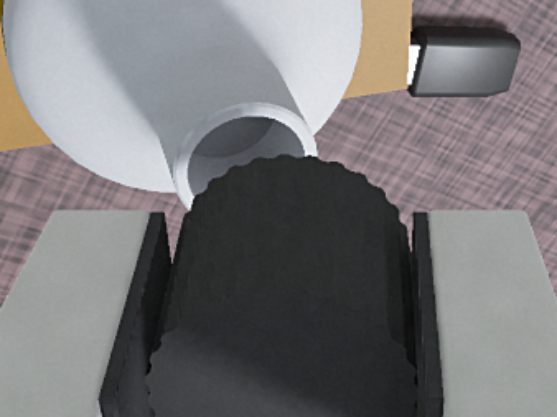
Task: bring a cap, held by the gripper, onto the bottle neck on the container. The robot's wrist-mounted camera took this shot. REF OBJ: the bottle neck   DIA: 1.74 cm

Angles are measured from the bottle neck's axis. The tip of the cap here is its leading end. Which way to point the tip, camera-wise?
Toward the camera.
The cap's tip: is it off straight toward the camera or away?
Away, by 9°.
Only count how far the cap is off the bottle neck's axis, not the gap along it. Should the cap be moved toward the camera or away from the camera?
away from the camera
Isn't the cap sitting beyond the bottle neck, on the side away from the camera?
No
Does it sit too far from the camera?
No.
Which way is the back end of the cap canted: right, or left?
It's canted left.
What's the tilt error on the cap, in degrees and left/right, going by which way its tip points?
16° right
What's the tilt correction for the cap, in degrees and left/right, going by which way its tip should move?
16° left
